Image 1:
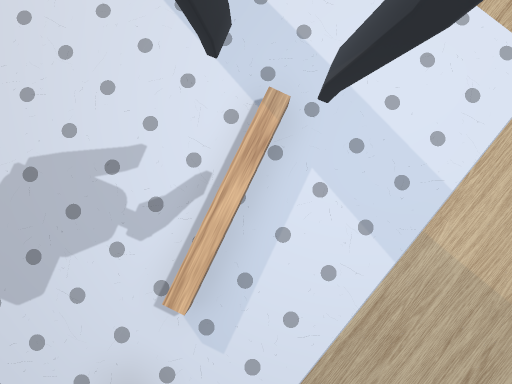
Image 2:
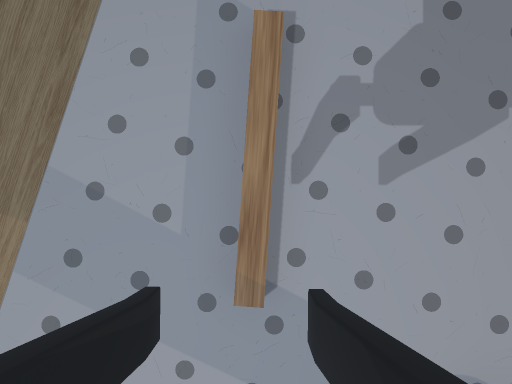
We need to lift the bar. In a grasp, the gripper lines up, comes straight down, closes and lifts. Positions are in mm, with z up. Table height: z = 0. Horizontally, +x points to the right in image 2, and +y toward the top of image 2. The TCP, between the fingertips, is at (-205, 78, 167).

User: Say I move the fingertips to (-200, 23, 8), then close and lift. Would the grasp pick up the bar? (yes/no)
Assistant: no

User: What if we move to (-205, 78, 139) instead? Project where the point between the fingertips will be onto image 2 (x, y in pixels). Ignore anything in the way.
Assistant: (238, 294)

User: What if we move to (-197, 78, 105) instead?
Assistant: (256, 278)
